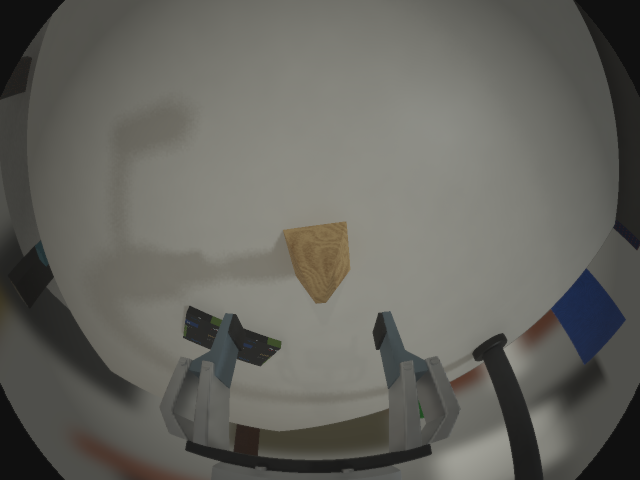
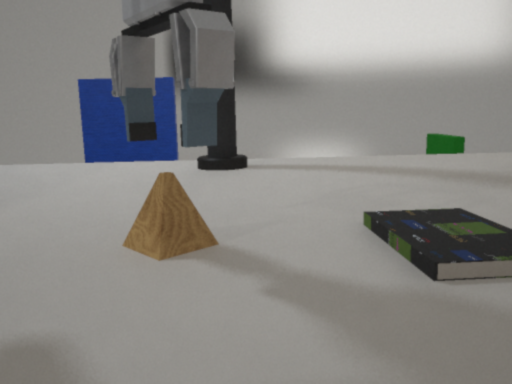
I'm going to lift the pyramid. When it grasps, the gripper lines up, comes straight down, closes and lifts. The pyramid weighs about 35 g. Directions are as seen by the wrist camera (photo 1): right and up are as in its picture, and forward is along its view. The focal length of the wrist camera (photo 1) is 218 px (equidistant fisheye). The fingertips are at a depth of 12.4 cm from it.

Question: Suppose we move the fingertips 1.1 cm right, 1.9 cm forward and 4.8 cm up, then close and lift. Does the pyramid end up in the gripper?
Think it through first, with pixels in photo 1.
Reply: Open fingertips: (262, 246) and (385, 243)
Their height above the table: 3.5 cm
Way in: clear.
Between the pads: nothing. They close 0.7 cm to the side of it.
Answer: No

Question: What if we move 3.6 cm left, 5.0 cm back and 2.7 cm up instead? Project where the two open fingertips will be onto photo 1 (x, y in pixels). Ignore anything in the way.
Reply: (136, 294) and (312, 306)

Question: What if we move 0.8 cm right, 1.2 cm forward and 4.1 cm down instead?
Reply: (263, 369) and (377, 366)

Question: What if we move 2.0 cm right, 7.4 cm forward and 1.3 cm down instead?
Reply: (289, 309) and (376, 306)

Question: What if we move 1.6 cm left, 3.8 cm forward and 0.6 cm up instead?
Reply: (238, 298) and (343, 298)
